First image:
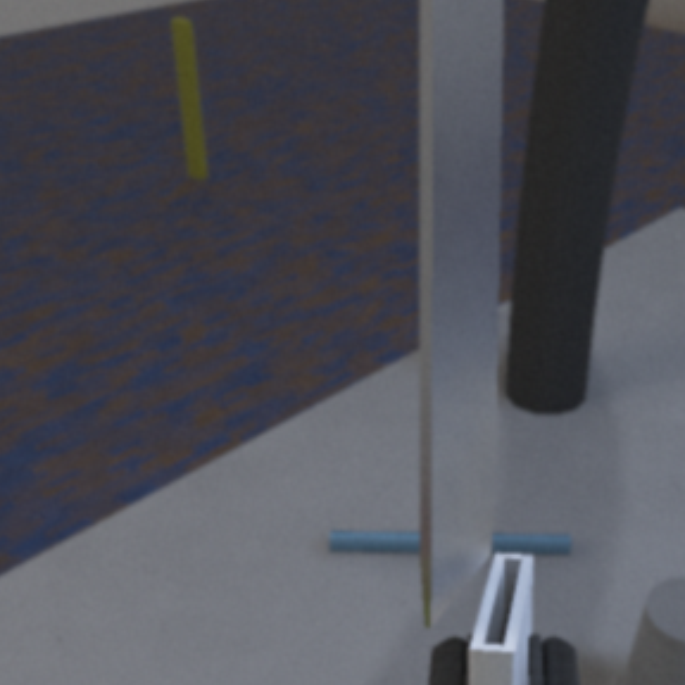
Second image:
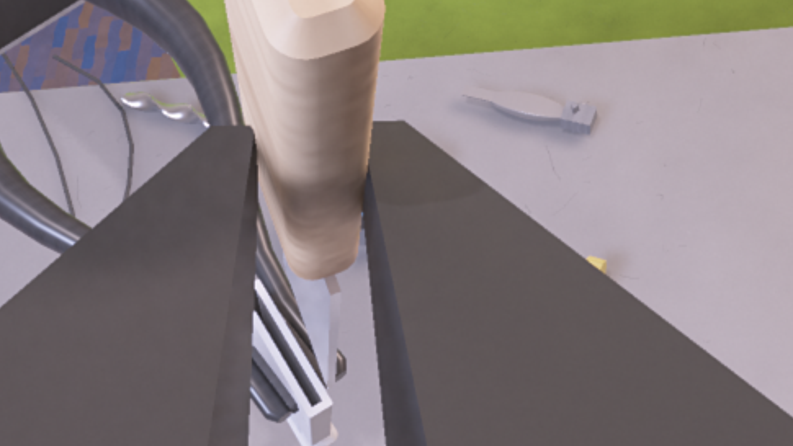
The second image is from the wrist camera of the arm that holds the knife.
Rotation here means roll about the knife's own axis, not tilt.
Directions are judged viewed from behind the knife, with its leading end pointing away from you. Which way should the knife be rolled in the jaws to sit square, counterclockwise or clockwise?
clockwise
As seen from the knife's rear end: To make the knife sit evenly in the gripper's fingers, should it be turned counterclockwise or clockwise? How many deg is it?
clockwise, 18 deg
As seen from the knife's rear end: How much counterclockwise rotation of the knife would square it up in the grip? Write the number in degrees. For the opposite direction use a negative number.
-18
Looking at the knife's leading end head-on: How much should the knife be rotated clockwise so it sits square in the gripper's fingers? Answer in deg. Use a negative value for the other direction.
-18
